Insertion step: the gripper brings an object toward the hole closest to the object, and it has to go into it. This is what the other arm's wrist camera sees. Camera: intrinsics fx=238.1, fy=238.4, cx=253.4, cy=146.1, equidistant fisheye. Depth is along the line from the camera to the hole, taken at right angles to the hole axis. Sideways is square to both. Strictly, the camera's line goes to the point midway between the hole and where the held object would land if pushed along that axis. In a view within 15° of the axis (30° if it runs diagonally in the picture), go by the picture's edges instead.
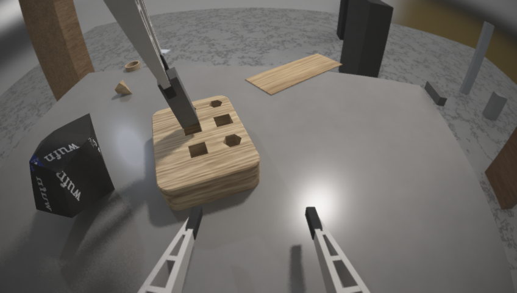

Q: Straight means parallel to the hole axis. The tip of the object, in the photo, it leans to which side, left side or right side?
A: right

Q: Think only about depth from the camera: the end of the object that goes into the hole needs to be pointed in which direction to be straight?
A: Toward the camera
